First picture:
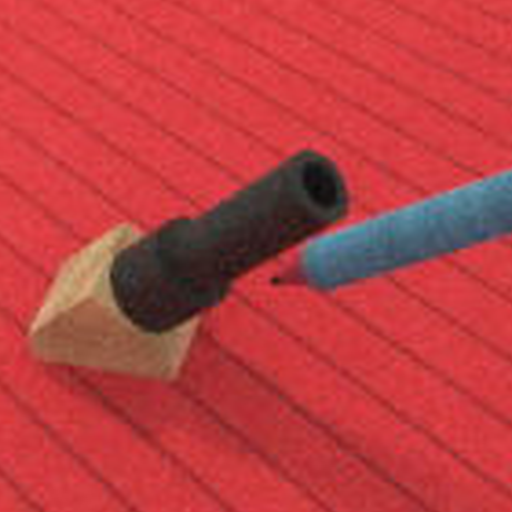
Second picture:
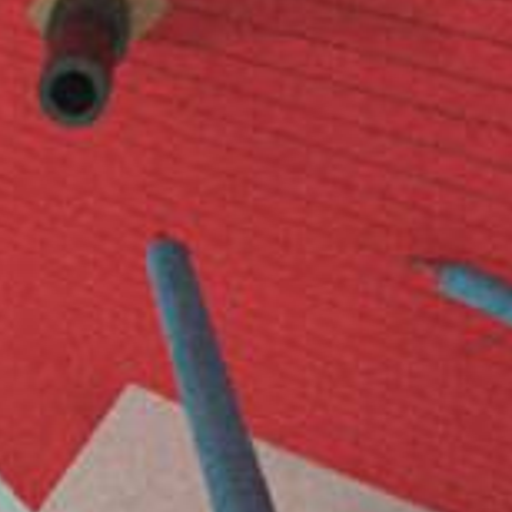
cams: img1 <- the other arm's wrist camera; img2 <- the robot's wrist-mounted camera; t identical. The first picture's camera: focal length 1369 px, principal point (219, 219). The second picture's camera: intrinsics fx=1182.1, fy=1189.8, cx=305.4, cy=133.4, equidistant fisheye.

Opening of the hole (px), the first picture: (320, 185)
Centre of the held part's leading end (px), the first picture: (271, 281)
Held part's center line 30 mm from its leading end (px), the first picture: (444, 224)
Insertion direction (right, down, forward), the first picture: [-0.64, 0.40, 0.66]
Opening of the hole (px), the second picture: (73, 93)
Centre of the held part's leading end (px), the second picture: (160, 231)
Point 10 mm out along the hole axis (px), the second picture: (67, 115)
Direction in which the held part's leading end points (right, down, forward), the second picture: [-0.24, -0.39, 0.89]
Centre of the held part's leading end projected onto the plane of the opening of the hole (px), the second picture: (160, 221)
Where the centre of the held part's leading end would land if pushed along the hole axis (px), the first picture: (252, 292)

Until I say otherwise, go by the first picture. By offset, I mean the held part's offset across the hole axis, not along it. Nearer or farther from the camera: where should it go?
farther

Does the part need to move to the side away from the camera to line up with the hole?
Yes

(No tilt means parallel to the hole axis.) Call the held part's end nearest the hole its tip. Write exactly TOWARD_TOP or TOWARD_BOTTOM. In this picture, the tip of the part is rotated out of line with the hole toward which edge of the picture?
TOWARD_TOP

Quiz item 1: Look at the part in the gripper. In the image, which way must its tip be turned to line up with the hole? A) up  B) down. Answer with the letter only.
B

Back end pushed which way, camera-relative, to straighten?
Away from the camera.

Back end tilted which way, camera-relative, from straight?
Toward the camera.
